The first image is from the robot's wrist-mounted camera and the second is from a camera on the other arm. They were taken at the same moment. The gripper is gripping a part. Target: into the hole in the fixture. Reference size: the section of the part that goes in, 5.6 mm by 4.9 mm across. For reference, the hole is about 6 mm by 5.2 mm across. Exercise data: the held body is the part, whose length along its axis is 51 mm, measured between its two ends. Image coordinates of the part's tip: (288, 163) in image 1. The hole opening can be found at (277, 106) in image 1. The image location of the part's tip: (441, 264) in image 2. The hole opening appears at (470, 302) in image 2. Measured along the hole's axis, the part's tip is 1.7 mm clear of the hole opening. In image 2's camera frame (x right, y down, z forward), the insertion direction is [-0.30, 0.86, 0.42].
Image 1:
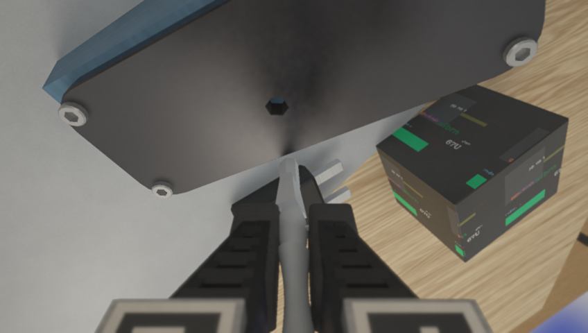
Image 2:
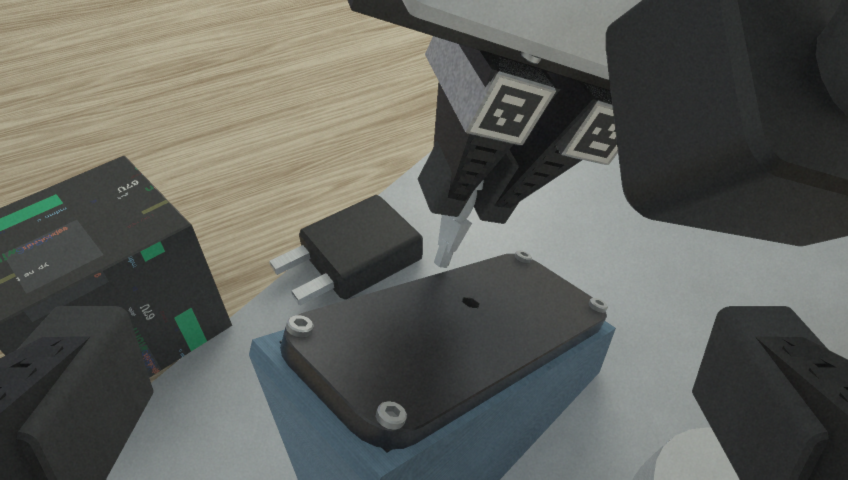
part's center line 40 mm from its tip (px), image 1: (296, 294)
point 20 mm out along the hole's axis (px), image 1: (275, 159)
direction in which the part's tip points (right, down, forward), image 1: [-0.05, -0.71, 0.70]
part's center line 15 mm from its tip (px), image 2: (454, 224)
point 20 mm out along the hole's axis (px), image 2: (493, 247)
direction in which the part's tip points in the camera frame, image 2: [-0.27, 0.86, 0.43]
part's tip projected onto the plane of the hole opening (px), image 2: (439, 268)
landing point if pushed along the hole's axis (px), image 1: (288, 159)

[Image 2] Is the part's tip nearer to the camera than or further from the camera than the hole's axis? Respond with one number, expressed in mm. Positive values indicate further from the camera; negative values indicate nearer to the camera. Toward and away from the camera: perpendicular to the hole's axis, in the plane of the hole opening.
14.3

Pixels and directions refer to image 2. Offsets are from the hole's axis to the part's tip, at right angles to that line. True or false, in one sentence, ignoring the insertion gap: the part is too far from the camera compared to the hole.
True, it is too far from the camera.

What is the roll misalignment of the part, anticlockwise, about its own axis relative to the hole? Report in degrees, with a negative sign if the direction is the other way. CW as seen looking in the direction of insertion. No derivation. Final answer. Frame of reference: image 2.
-5

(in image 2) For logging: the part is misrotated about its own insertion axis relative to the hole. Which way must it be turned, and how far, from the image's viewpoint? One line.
counterclockwise 5 degrees

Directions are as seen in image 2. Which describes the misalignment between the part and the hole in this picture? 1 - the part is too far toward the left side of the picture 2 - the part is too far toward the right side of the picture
1

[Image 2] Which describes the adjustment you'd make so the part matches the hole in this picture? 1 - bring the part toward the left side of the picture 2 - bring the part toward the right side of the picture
2

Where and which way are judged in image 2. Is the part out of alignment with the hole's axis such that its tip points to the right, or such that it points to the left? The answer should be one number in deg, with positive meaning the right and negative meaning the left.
1

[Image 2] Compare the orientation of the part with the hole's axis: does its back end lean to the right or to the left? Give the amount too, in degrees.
left, 1°

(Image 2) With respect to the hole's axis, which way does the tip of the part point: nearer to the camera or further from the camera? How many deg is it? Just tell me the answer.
further, 1°

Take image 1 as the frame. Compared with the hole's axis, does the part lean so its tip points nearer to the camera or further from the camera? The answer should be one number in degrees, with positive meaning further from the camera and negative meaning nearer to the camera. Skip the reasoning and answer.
0

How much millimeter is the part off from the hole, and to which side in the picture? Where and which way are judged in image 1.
3.2 mm to the right
